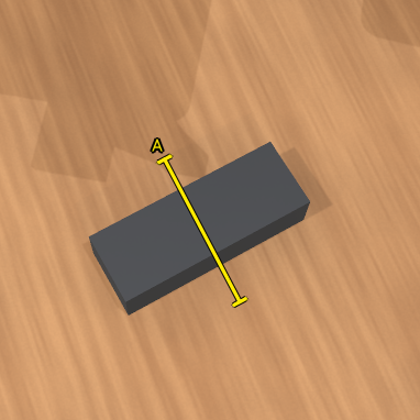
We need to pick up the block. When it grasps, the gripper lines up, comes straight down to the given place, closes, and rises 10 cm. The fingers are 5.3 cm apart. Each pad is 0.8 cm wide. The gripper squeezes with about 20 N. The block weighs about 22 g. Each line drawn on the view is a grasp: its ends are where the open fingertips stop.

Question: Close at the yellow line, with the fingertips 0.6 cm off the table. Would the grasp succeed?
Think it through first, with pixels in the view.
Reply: Open fingertips: (164, 159) and (239, 301)
Way in: clear.
The fingers overlap it by 1.0 cm from their tips.
Width at the pads: 2.3 cm
Once gripped, the pads press on it head-on.
Weight: about 22 g
Center of mass: (199, 227), 0.1 cm horizontally from the middle of where it's gripped
The pads can hold that.
Answer: Yes.
